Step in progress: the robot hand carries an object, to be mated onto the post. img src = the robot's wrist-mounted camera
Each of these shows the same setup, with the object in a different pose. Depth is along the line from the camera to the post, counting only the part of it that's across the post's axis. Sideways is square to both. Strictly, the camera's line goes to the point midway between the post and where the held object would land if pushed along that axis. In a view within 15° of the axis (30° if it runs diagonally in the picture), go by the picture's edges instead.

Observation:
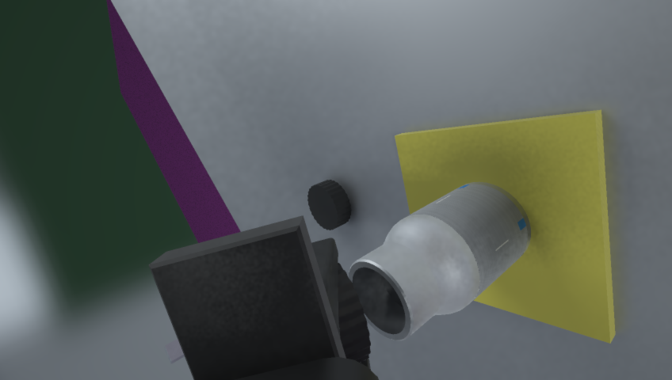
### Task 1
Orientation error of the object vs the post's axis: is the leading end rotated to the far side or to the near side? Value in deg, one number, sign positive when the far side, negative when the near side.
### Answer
-9.9
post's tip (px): (376, 300)

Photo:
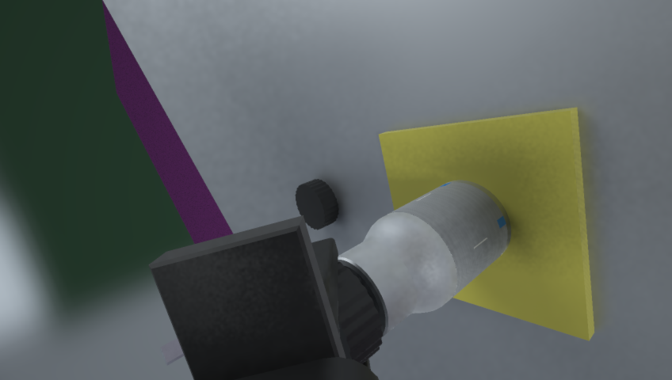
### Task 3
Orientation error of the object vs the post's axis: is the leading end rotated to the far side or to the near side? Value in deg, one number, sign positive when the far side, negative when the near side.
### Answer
0.0
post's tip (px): (353, 298)

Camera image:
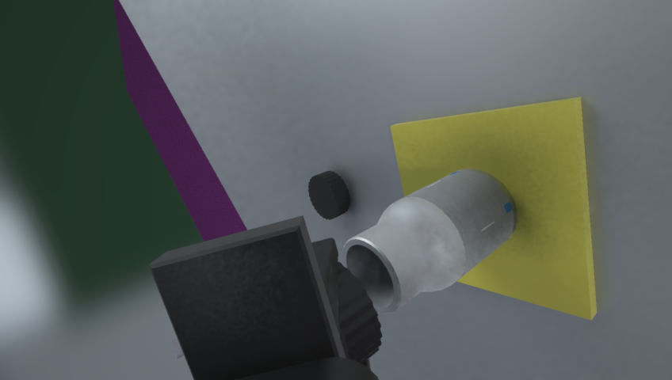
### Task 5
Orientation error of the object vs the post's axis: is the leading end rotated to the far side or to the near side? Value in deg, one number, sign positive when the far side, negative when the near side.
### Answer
0.0
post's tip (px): (368, 276)

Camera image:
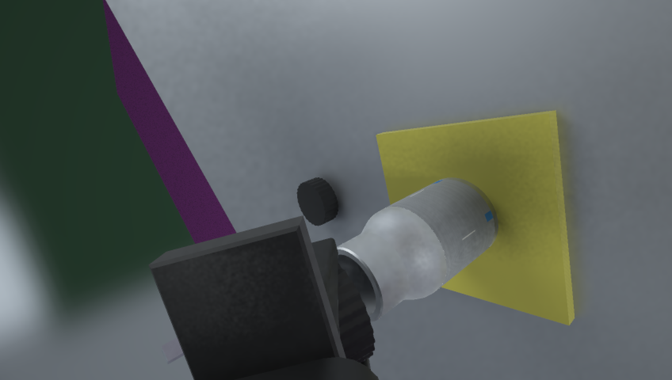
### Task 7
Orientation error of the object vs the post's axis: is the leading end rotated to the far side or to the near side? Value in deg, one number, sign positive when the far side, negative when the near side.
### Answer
-8.5
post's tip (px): (351, 285)

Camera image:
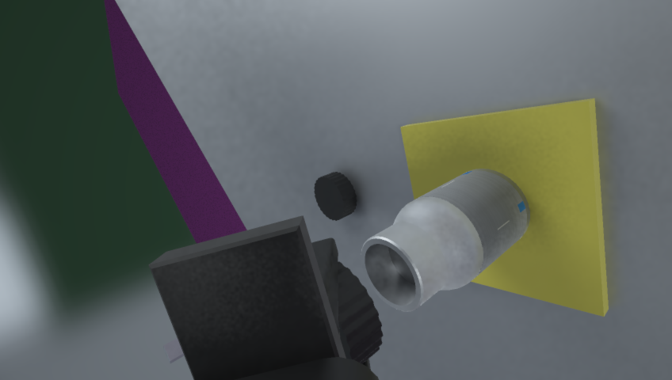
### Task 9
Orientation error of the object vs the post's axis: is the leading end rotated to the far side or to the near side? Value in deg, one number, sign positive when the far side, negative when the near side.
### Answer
0.0
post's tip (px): (388, 274)

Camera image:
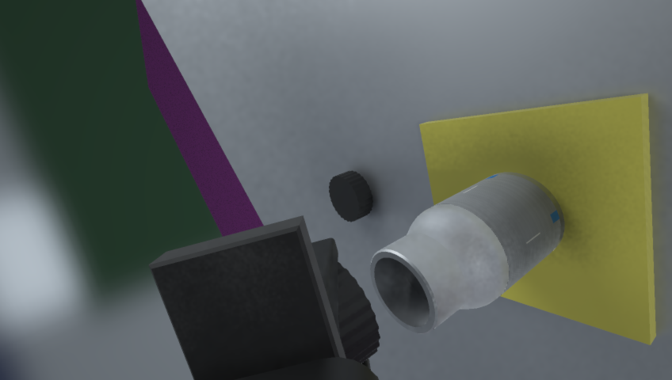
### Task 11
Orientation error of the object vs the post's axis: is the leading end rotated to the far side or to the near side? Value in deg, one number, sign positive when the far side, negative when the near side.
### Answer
0.0
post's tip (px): (399, 292)
